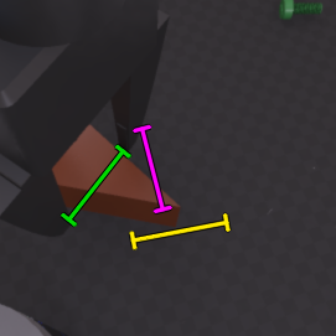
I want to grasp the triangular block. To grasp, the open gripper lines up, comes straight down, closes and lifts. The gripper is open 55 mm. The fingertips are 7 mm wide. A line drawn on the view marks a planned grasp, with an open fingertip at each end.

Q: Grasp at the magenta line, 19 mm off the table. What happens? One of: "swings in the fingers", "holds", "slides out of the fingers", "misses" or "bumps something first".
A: bumps something first
